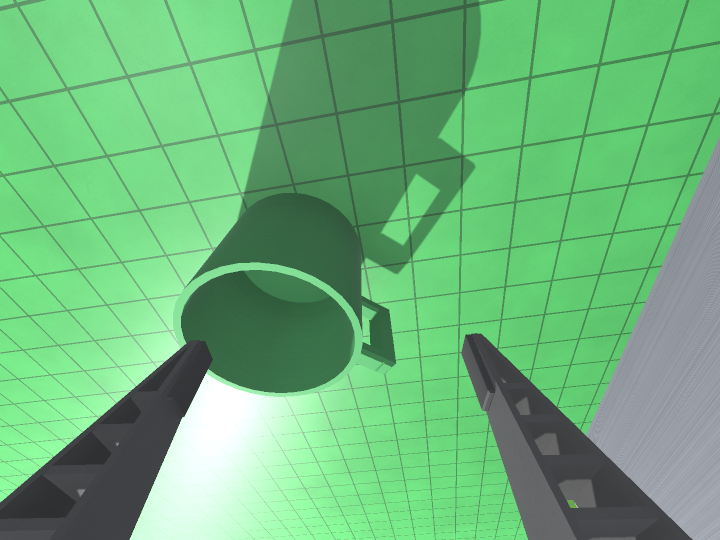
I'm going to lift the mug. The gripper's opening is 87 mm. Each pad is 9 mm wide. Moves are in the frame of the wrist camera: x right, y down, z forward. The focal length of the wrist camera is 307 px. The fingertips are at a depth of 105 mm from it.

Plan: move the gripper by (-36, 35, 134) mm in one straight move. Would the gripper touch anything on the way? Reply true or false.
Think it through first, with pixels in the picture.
Path of the gripper's tip: (335, 346) to (303, 347)
Height above the table: 110 mm to 16 mm
After 61 mm, a finger hits the mug at (214, 372).
Answer: true

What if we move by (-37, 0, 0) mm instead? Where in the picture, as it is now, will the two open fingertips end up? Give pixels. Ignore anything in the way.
(103, 349) and (355, 343)

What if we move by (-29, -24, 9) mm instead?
(142, 278) and (375, 272)
